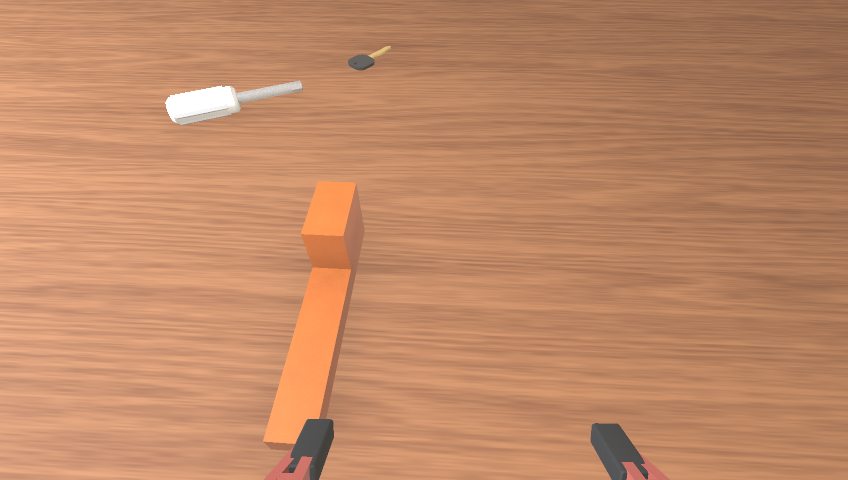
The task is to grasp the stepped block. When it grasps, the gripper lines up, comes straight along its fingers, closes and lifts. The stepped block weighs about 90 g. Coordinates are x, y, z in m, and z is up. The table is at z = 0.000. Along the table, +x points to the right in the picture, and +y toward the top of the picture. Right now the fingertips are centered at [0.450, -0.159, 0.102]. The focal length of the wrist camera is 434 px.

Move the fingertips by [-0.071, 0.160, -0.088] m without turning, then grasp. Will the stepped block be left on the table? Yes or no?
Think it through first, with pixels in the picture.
Open fingertips: [284, 229] and [398, 230]
Their height above the table: 0.014 m
Way in: clear.
The fingers overlap it by 0.047 m from their tips.
Width at the pads: 0.026 m
Once gripped, the pads press on it head-on.
Weight: about 90 g
Center of mass: [328, 277]
The pads can hold that.
Answer: No

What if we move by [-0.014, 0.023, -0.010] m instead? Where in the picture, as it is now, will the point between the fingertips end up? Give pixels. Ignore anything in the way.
[417, 372]

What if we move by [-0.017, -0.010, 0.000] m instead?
[407, 465]
